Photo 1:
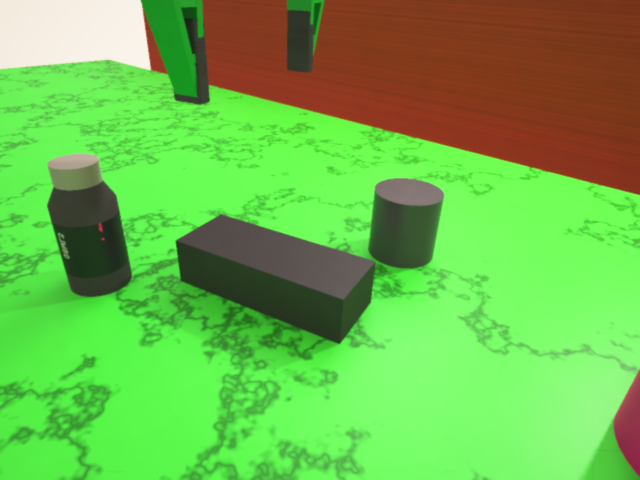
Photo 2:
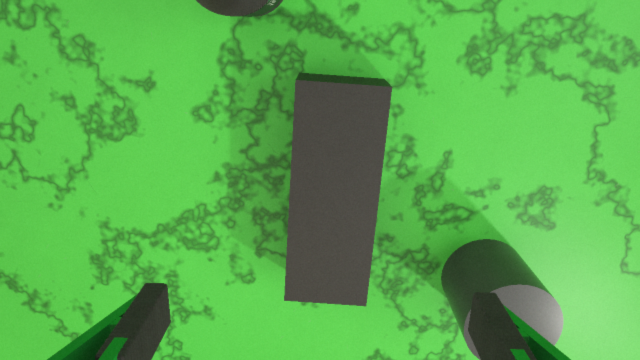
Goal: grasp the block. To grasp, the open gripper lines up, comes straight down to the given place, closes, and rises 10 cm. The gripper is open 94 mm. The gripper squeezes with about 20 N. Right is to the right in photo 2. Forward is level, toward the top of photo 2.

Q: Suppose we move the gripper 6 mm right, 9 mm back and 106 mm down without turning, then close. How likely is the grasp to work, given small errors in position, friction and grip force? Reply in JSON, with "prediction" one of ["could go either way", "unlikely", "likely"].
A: {"prediction": "could go either way"}

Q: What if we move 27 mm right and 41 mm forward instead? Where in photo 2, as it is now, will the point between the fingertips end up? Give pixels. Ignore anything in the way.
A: (413, 185)

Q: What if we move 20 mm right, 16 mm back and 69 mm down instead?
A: (365, 251)
